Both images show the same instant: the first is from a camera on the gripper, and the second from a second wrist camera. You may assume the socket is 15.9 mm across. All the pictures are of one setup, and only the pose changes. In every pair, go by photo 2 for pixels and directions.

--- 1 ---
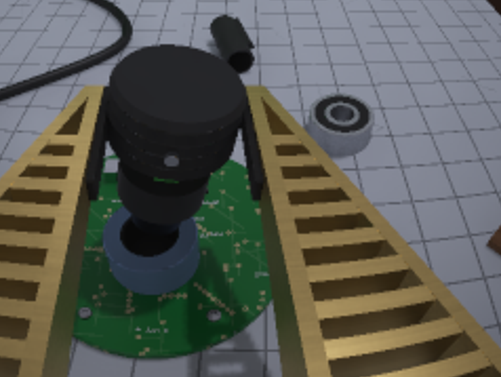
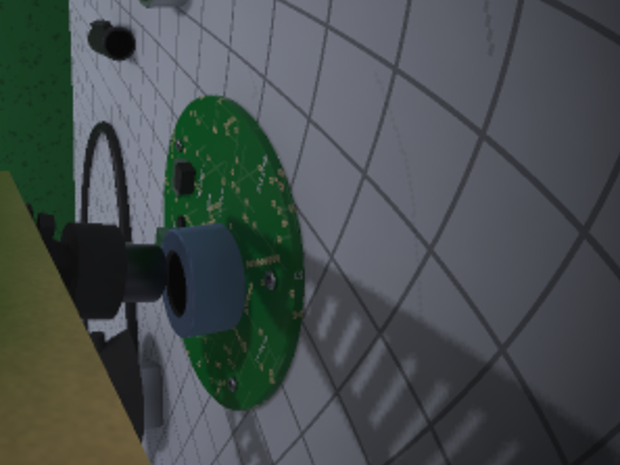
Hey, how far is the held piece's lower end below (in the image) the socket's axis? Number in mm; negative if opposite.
-3.3
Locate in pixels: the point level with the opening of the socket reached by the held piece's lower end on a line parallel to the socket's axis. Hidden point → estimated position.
(173, 271)

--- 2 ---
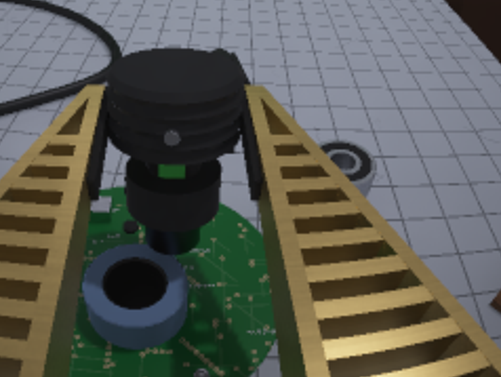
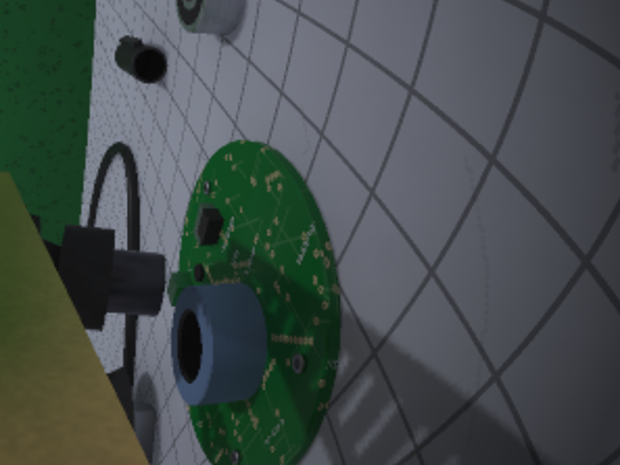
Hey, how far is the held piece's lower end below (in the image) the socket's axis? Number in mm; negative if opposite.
-14.5
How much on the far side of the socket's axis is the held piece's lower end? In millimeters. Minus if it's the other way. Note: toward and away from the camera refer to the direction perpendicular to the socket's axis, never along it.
0.5
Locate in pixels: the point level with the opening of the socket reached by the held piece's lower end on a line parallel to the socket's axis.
(186, 284)

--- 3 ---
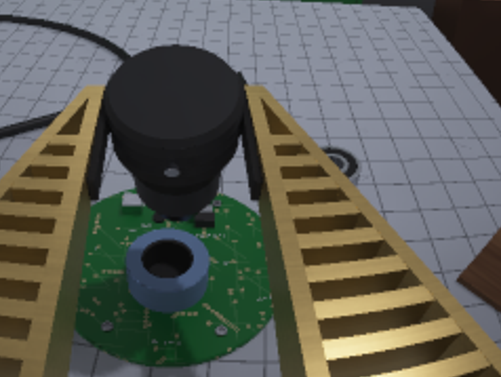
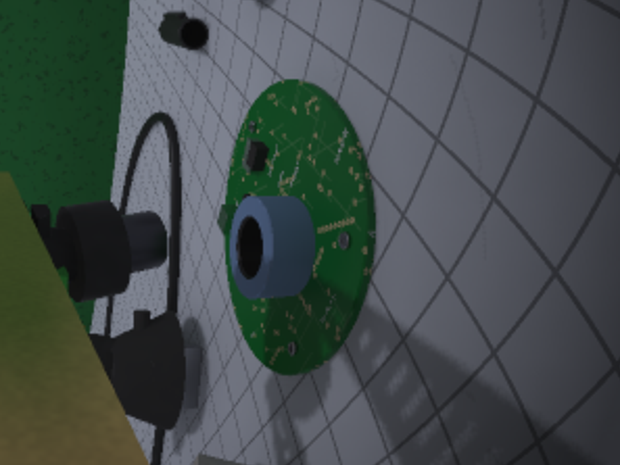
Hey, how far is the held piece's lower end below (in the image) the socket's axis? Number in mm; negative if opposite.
-2.8
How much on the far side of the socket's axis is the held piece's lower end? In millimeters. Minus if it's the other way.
-2.1
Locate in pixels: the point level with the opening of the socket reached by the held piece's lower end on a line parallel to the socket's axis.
(252, 237)
